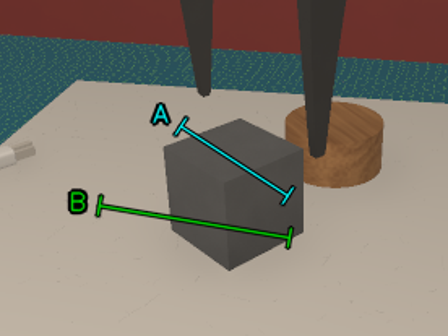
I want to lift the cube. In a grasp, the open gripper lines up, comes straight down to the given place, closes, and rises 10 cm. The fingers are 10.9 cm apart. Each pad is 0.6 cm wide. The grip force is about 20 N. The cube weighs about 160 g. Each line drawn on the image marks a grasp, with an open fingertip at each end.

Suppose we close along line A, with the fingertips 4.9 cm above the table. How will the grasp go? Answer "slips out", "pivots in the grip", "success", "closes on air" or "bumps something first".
success
